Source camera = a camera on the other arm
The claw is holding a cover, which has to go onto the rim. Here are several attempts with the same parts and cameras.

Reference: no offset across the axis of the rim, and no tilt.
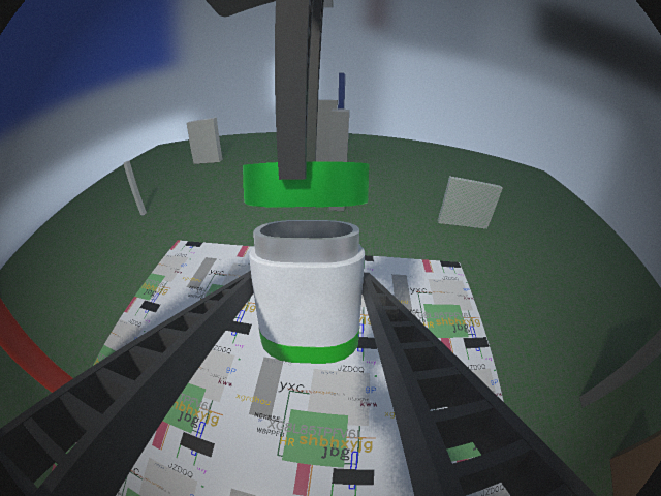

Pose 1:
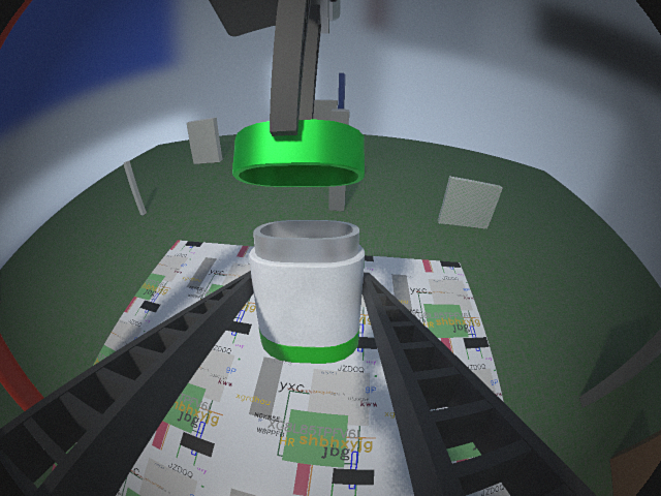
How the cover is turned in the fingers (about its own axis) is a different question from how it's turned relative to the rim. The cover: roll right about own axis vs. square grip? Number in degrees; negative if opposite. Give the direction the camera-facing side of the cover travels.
2
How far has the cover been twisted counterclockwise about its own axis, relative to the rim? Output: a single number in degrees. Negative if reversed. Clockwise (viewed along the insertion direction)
2
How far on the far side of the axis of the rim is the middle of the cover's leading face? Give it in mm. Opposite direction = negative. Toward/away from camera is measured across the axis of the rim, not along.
-4.6
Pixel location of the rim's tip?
(306, 228)
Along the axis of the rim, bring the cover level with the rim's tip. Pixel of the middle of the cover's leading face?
(299, 231)

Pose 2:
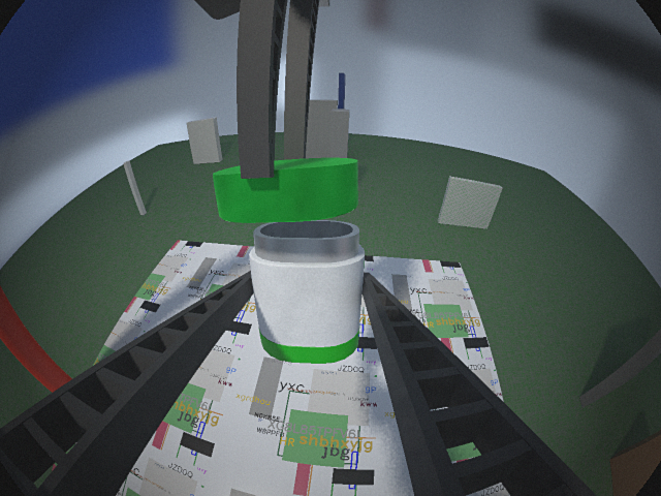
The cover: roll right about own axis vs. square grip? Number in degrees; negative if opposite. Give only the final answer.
0
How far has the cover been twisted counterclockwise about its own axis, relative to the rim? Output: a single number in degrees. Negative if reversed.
-4
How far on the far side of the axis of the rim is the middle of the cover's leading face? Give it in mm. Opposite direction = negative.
-10.9
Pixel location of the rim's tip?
(306, 228)
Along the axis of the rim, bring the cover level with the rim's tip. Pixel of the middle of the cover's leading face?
(289, 236)

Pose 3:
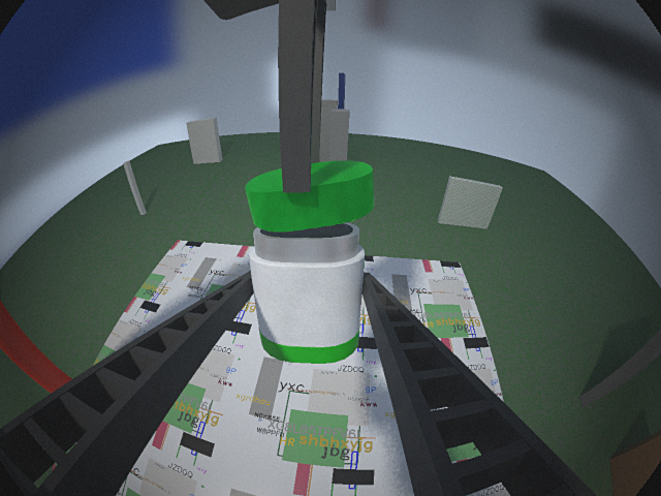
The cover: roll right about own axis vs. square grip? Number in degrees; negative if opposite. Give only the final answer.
6
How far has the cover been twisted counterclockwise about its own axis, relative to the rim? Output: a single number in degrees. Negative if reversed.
6
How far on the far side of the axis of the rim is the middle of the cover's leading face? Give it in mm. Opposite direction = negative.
0.6
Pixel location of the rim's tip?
(306, 228)
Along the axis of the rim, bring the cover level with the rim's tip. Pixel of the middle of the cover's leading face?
(313, 227)

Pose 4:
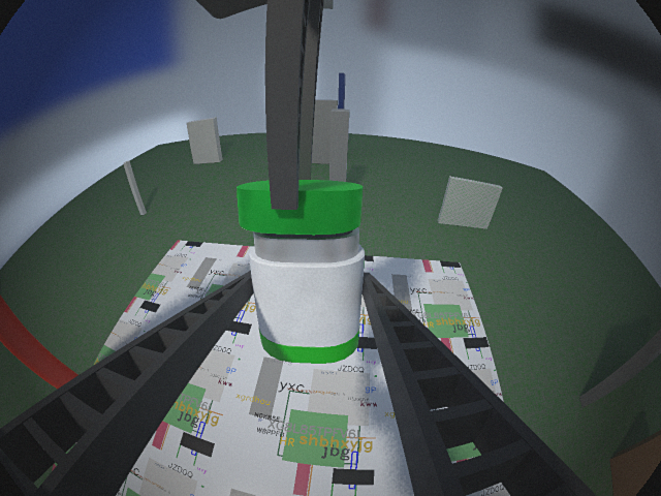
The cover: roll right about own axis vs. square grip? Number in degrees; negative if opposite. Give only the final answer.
0
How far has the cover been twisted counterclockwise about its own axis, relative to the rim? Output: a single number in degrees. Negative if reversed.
0
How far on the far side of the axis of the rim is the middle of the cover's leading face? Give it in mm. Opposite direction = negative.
-0.2
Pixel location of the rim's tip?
(306, 228)
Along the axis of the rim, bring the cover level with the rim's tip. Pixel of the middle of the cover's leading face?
(300, 228)

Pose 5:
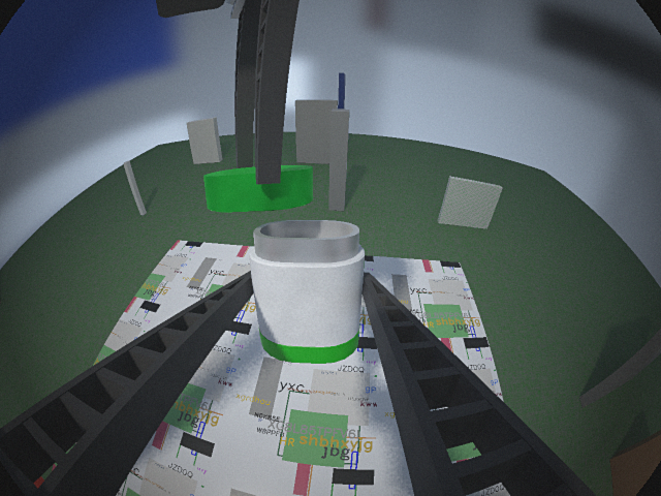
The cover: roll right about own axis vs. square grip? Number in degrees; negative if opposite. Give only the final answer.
-30
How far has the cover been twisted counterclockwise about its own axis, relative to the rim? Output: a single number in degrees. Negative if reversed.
0
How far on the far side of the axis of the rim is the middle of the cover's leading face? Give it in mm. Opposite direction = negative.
14.2
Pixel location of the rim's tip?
(306, 228)
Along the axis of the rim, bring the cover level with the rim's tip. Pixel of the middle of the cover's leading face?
(261, 222)

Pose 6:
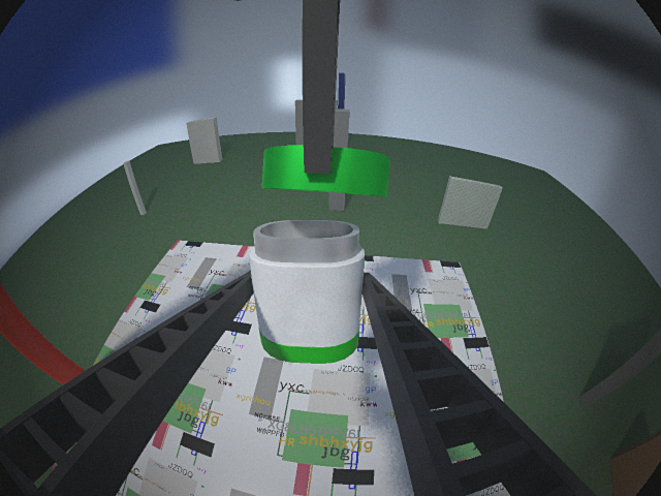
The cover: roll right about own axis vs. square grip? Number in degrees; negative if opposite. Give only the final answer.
0
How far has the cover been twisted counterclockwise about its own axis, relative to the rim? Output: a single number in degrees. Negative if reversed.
-1
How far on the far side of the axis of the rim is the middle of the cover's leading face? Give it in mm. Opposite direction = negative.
-0.8
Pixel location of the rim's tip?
(306, 228)
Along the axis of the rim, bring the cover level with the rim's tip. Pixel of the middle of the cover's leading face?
(324, 228)

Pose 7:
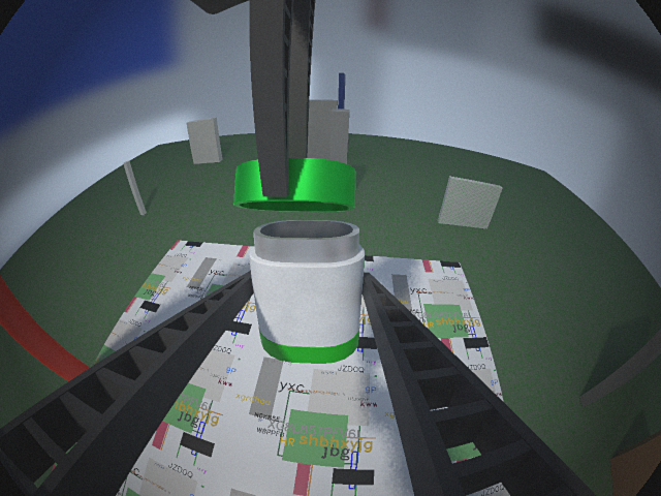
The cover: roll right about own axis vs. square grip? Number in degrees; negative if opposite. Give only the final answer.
0
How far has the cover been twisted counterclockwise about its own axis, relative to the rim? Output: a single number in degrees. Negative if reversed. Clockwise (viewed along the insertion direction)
-2
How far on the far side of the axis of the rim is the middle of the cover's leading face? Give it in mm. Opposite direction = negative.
0.8
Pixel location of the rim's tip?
(306, 228)
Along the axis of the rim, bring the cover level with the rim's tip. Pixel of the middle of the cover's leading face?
(294, 228)
